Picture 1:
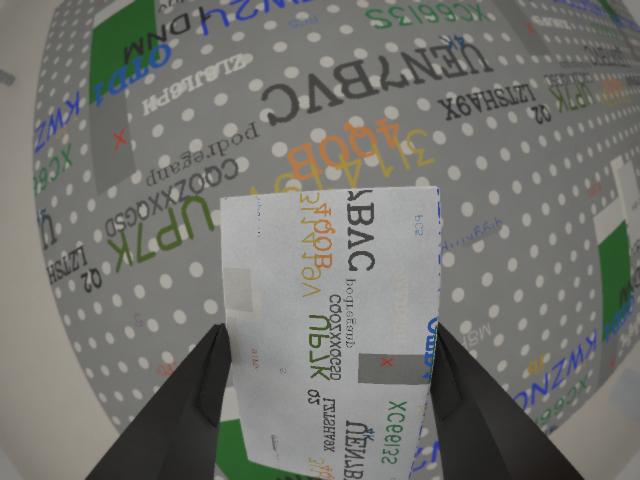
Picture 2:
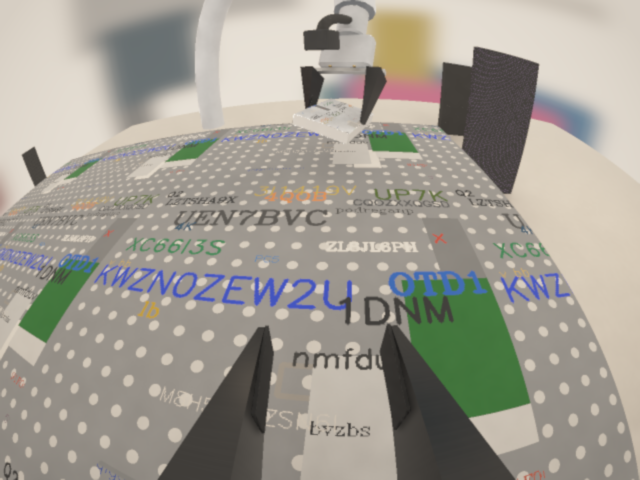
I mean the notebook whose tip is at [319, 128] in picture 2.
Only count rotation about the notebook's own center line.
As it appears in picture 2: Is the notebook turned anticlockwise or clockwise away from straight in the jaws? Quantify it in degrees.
Clockwise, 15.7°
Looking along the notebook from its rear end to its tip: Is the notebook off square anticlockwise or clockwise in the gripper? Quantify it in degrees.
Anticlockwise, 15.7°
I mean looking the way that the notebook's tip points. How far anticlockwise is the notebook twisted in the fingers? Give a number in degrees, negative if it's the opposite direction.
15.7
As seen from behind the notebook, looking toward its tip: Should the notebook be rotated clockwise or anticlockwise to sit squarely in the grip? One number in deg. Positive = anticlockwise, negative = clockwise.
-15.7
